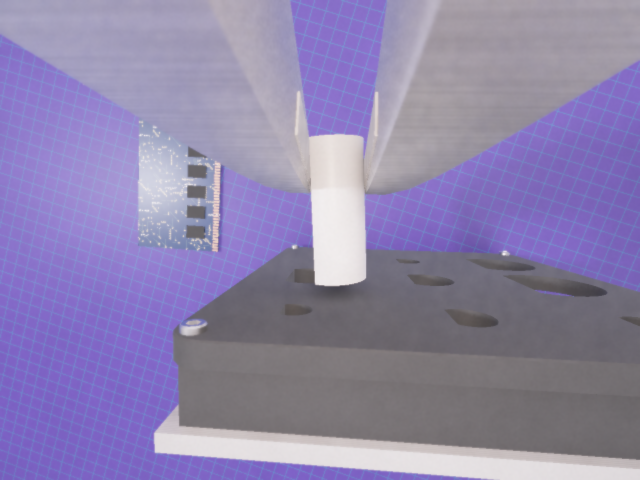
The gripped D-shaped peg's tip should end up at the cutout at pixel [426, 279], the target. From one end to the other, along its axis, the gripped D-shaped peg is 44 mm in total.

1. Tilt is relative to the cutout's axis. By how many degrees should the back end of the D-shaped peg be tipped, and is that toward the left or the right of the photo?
3°, toward the right.
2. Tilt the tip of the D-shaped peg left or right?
Left
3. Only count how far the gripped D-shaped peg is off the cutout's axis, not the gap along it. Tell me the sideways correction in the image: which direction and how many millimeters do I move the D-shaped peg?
Right, 32 mm
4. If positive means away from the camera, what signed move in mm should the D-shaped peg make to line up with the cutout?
+28 mm
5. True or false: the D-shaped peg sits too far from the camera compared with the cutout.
False
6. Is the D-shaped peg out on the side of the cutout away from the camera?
No
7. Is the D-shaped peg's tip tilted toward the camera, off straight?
No.
